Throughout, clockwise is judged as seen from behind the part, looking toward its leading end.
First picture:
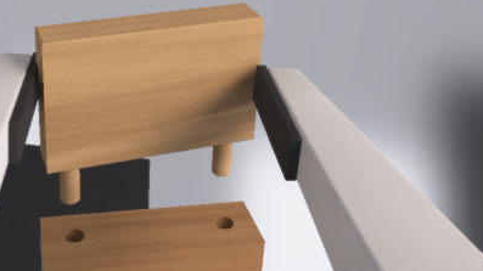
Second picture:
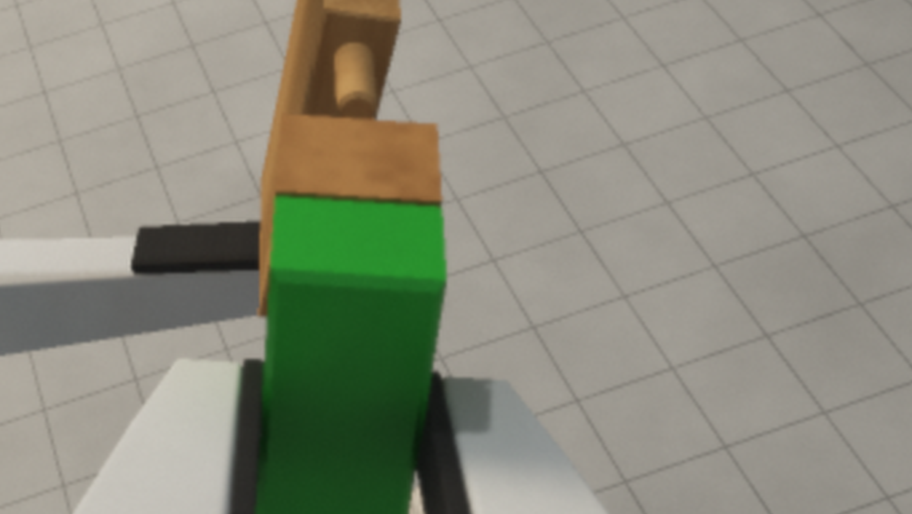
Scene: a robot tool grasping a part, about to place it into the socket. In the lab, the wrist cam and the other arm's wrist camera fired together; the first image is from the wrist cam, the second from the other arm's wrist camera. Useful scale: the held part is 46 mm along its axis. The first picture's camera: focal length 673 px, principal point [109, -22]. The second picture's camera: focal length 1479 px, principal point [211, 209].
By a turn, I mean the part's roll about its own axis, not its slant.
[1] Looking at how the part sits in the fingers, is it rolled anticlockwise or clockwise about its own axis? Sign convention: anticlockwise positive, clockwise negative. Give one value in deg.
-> 16.8
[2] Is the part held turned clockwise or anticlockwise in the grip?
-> anticlockwise
